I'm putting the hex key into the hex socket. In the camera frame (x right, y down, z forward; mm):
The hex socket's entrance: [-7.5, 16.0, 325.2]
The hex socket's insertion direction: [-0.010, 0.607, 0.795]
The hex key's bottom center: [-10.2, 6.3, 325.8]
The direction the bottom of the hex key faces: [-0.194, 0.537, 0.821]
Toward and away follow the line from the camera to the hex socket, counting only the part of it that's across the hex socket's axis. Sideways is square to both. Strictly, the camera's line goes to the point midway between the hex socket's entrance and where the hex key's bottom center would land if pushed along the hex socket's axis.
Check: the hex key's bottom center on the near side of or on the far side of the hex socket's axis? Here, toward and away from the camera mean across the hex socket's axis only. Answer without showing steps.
far side
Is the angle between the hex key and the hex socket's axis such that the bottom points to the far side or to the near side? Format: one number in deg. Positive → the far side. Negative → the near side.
5
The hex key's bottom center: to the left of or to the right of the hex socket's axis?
left
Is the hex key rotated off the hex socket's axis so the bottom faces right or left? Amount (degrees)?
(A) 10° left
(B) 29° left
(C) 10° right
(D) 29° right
A
